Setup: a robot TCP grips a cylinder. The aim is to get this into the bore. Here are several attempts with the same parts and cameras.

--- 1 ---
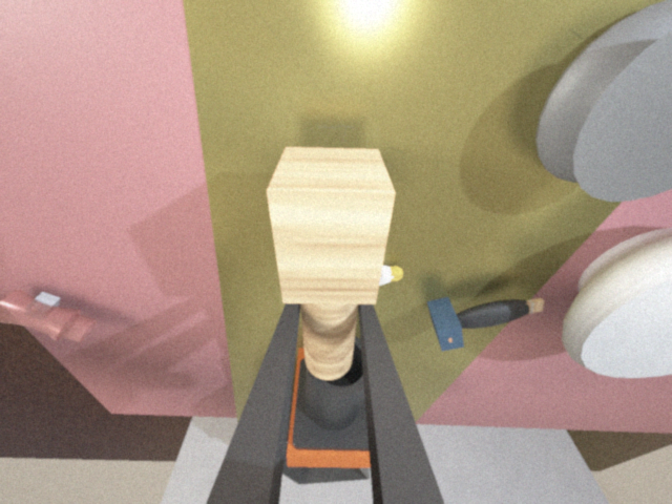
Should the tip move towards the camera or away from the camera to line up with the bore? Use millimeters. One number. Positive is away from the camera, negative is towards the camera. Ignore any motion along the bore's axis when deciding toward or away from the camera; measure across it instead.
+1.7
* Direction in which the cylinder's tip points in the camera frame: [-0.03, 0.79, 0.62]

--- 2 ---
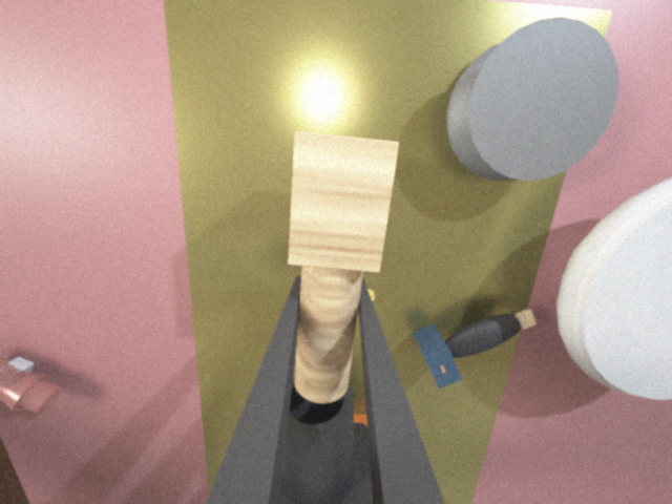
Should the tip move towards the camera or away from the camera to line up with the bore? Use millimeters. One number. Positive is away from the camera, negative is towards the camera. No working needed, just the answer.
+0.6
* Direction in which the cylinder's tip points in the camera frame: [-0.10, 0.96, 0.27]

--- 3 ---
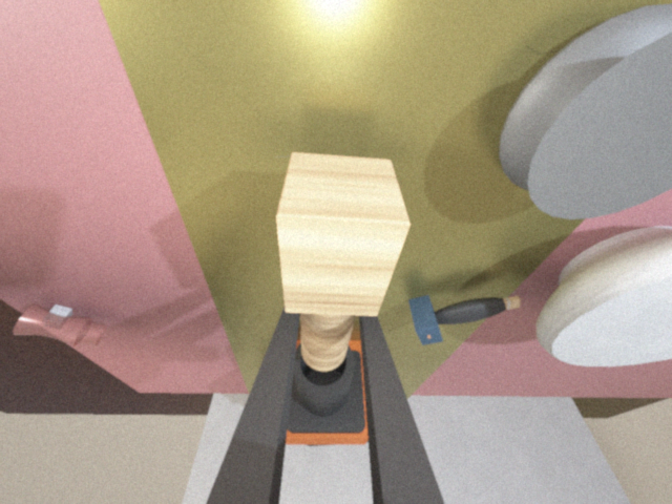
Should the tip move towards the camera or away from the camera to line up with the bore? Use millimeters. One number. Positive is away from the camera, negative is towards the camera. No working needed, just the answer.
-0.5
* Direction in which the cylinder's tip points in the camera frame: [-0.08, 0.70, 0.71]

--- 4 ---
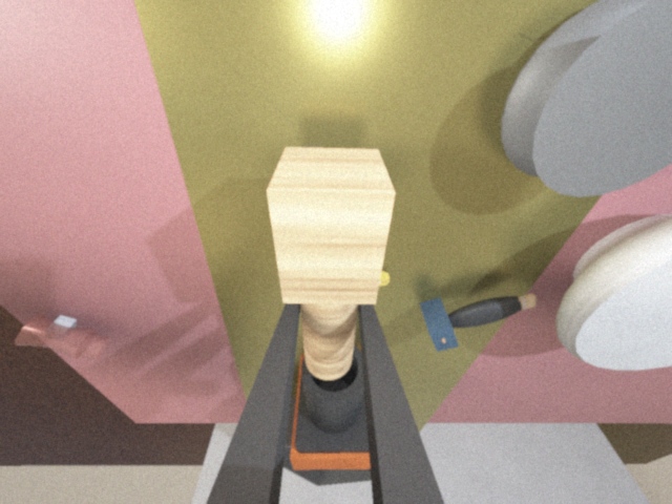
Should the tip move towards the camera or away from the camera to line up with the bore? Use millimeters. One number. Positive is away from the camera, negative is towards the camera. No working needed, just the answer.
+1.1
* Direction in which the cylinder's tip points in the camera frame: [-0.03, 0.79, 0.62]

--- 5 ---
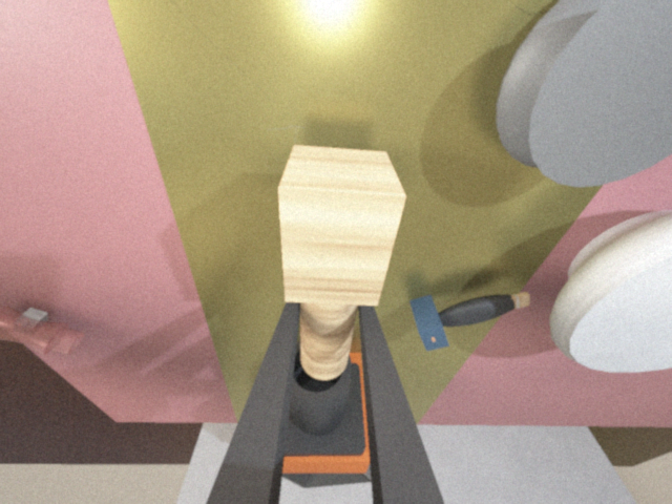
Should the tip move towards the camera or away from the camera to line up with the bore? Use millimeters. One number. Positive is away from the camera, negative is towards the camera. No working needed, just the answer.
-2.3
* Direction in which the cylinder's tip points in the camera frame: [-0.08, 0.79, 0.61]

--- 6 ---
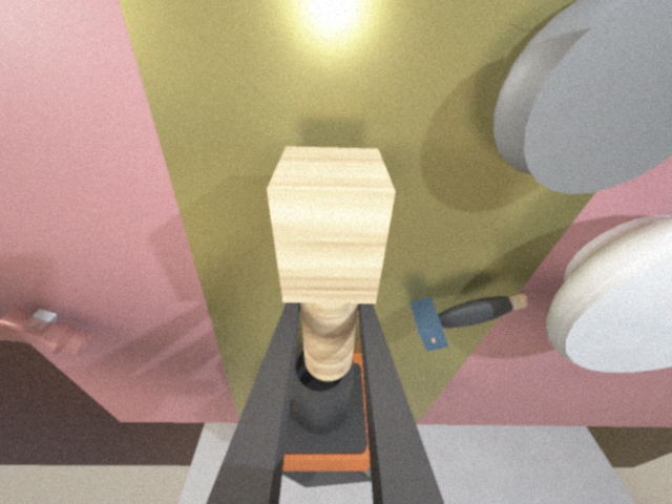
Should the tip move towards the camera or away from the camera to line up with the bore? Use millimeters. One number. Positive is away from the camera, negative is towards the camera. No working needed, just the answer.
+0.3
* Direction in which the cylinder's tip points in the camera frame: [-0.03, 0.79, 0.61]

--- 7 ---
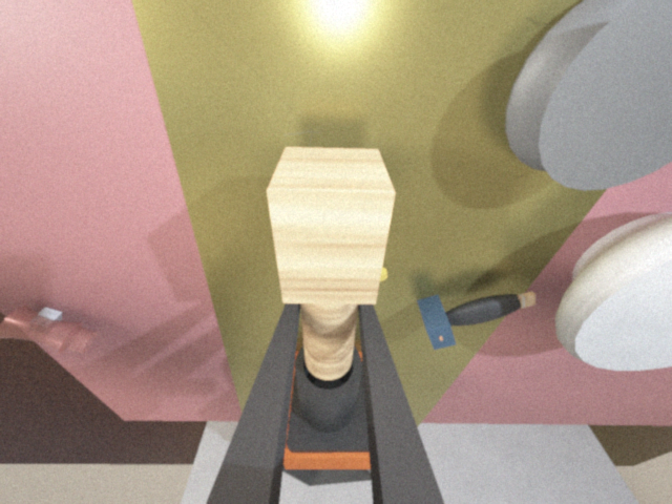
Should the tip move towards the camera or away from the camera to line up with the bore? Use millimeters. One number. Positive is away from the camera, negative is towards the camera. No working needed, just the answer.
0.0
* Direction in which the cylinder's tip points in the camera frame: [-0.03, 0.79, 0.62]

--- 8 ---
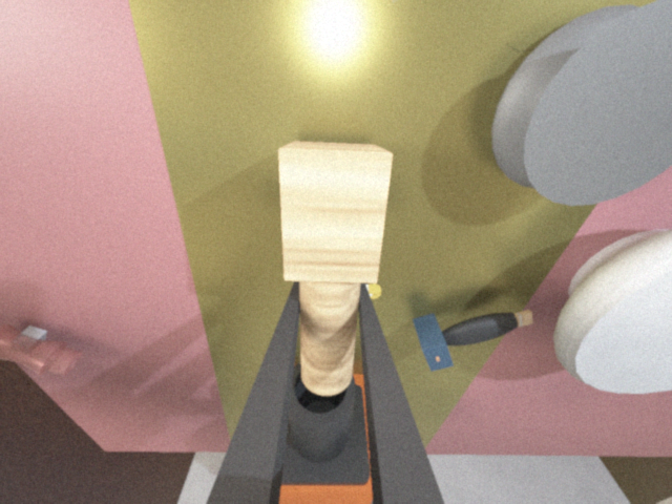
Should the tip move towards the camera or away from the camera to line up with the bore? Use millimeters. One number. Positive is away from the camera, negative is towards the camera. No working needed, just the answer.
+1.8
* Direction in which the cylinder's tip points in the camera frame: [-0.04, 0.91, 0.41]
